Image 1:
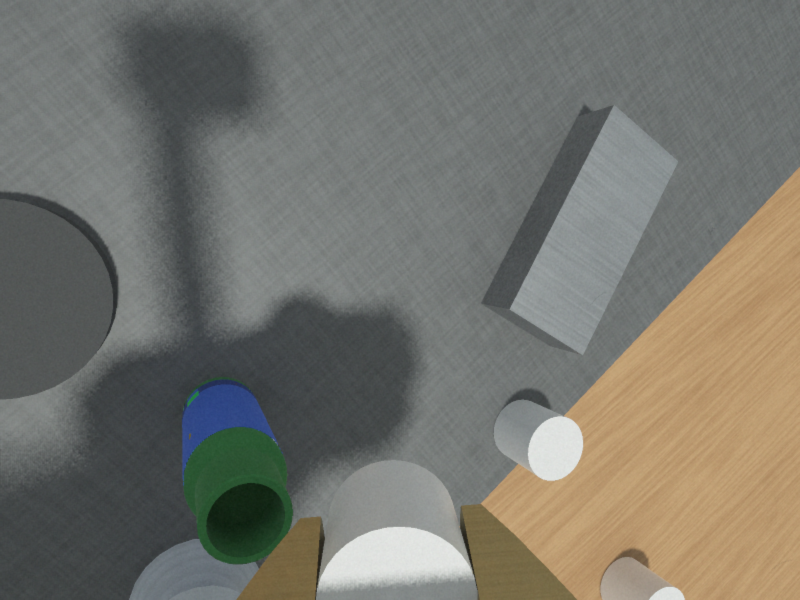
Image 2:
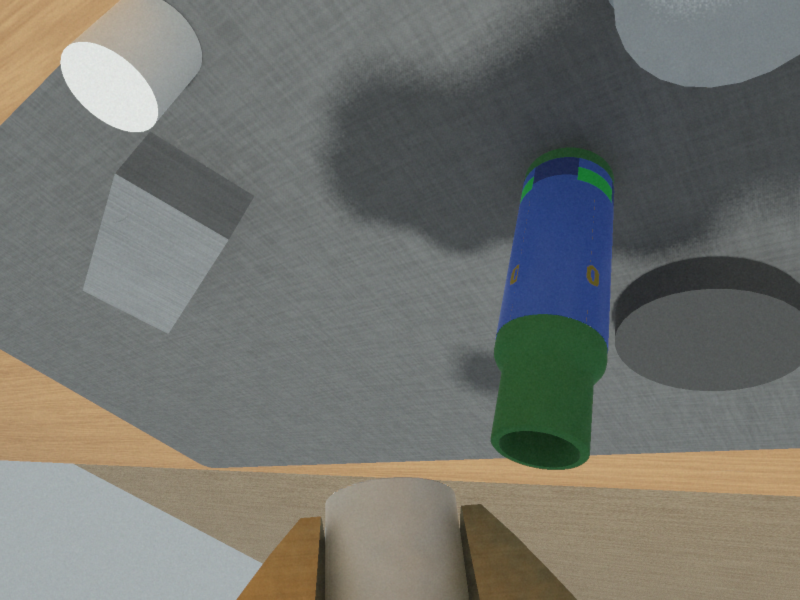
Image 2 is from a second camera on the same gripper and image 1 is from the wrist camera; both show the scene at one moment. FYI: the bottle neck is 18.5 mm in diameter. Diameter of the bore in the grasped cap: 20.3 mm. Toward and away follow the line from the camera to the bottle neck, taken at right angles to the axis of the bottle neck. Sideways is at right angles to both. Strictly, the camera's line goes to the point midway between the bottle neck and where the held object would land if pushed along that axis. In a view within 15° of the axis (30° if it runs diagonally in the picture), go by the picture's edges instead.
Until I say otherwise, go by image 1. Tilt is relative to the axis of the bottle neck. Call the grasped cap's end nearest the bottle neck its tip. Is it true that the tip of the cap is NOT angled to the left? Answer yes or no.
yes
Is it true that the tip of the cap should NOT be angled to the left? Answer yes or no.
no
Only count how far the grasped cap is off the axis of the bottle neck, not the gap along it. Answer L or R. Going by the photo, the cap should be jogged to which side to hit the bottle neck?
L
